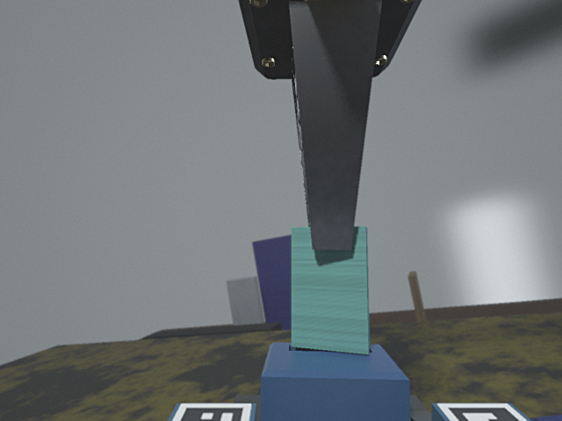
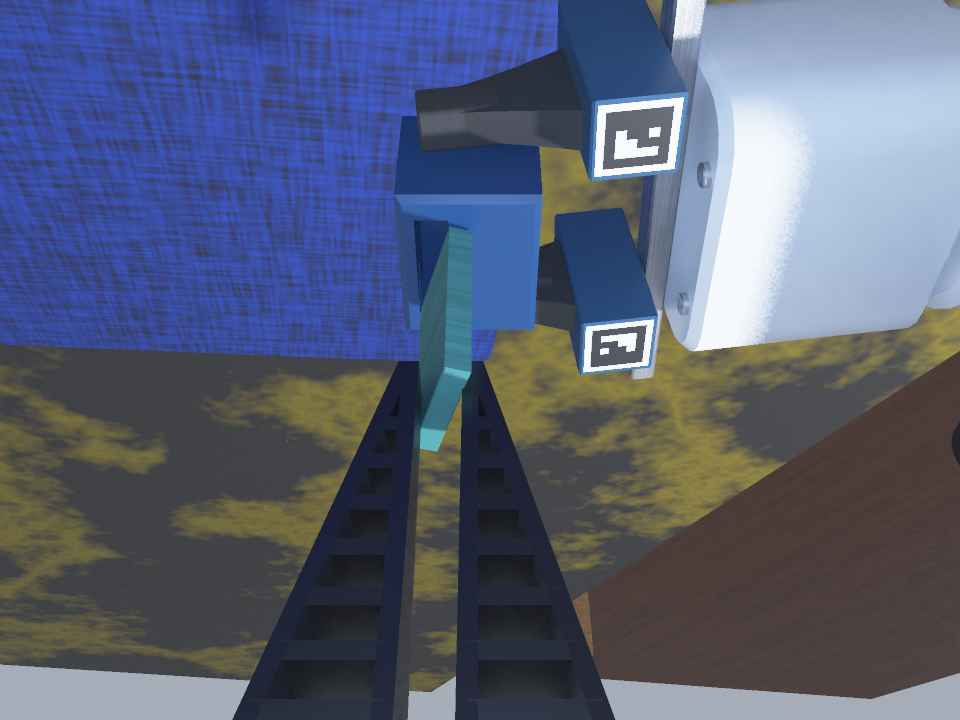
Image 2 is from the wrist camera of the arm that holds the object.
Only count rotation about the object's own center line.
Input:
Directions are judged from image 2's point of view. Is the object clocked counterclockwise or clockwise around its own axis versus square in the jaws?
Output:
Clockwise

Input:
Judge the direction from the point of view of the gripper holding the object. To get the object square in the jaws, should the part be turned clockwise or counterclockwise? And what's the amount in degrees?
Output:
16° counterclockwise

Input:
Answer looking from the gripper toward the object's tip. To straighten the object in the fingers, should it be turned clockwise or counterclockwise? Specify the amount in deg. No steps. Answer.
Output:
16° counterclockwise
